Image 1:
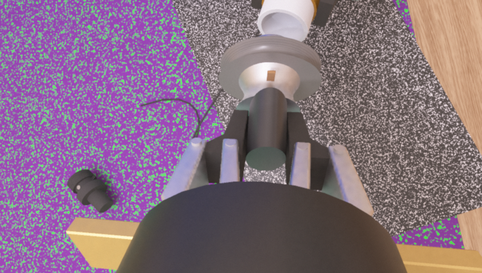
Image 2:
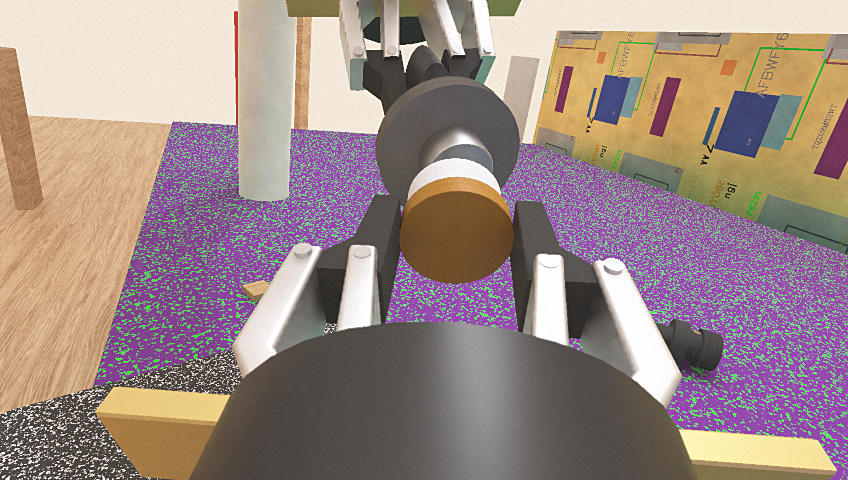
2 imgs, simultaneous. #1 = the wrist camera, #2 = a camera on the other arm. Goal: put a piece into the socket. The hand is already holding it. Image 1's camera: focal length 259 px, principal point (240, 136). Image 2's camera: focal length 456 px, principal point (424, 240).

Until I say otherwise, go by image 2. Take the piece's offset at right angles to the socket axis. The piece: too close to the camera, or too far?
Too close
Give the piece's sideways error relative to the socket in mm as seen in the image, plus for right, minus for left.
+2.9 mm
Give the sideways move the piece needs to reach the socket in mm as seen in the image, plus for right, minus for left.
-2.9 mm
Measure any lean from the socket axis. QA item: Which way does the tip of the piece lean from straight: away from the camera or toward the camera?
The tip leans 2.7° away from the camera.
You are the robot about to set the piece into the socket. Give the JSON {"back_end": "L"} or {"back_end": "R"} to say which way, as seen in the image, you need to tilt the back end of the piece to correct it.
{"back_end": "R"}
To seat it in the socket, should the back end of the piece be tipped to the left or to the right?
right
